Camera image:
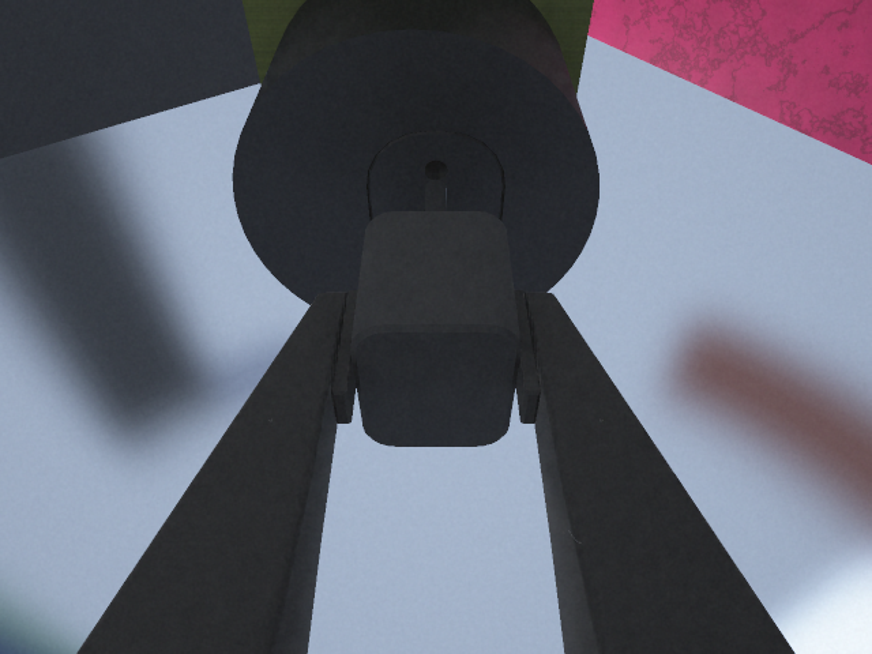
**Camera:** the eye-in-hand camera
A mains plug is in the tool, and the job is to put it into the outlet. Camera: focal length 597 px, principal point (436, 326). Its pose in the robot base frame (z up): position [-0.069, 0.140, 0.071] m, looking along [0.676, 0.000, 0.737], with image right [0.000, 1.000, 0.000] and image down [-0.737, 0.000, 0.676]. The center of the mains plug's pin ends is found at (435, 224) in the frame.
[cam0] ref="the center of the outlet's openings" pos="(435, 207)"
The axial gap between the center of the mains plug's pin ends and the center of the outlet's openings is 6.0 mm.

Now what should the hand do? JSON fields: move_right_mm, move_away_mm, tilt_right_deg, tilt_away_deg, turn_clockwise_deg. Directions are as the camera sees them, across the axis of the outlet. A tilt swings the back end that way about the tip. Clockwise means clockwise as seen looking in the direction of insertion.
{"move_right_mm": 0.0, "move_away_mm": 0.0, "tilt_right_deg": 0, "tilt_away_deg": 0, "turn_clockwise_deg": 0}
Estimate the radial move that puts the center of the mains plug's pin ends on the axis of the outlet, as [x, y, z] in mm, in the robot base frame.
[0.0, 0.0, 0.0]
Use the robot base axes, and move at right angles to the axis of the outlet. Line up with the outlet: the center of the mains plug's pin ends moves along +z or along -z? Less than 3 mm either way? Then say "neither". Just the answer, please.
neither
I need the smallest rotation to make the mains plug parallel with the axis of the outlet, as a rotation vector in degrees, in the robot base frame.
[0, 0, 0]
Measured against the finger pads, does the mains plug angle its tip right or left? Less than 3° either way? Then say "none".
none
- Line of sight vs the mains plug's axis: 38°
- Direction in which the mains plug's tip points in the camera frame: [0.00, -0.74, 0.68]
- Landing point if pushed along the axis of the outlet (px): (435, 207)
